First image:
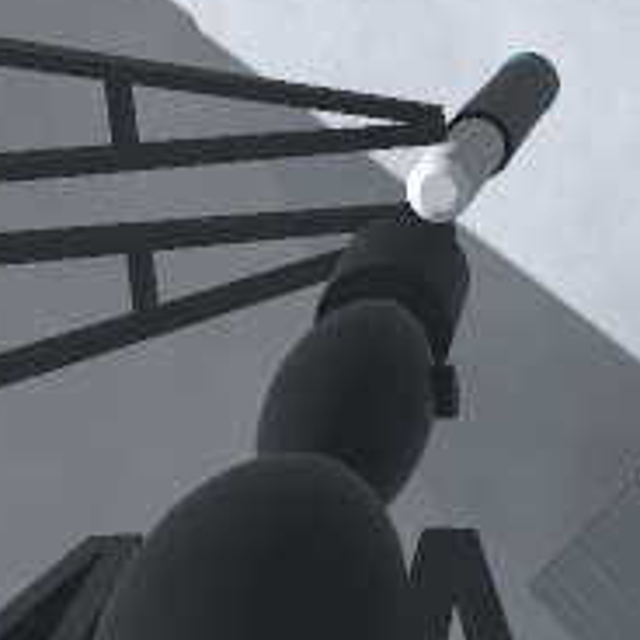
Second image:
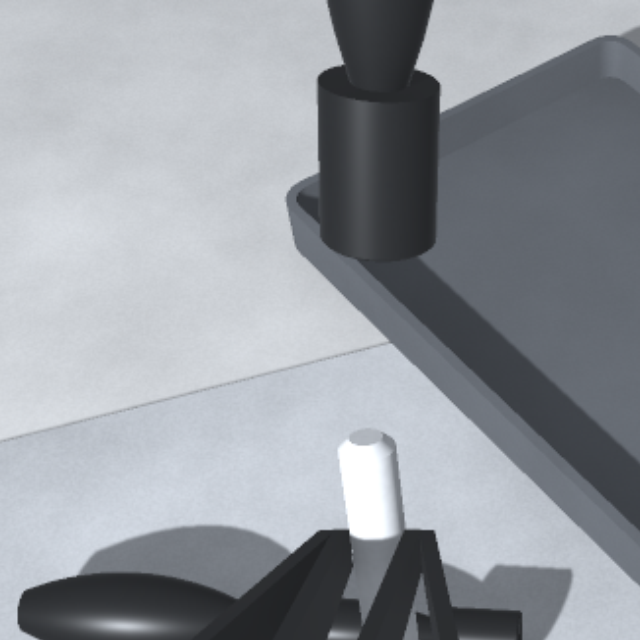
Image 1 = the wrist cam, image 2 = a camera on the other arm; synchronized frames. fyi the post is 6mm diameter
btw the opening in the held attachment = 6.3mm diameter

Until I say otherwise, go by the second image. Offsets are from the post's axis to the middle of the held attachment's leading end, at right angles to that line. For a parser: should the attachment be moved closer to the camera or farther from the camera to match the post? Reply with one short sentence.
It should be moved farther from the camera.
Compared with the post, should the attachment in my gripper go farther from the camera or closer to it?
It should go farther from the camera.
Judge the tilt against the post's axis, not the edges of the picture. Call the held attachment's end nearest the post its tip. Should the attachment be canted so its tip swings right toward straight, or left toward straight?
Right
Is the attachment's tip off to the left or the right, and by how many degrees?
The left, 6°
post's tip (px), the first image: (437, 192)
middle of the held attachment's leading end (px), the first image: (405, 275)
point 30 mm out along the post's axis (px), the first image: (391, 247)
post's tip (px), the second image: (365, 437)
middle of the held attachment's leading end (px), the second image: (378, 239)
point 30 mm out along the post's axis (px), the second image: (330, 160)
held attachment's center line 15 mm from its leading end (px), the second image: (379, 84)
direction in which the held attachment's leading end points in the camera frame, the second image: [-0.11, 0.84, 0.54]
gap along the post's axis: 0.022 m
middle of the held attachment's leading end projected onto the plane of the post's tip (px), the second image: (401, 438)
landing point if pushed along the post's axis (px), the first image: (438, 232)
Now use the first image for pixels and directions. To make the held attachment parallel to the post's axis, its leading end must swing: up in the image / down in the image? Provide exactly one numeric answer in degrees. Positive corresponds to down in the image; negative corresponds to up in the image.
6
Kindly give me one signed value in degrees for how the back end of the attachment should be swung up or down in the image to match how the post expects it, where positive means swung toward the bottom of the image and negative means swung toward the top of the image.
-6°
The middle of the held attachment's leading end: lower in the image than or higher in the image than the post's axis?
lower
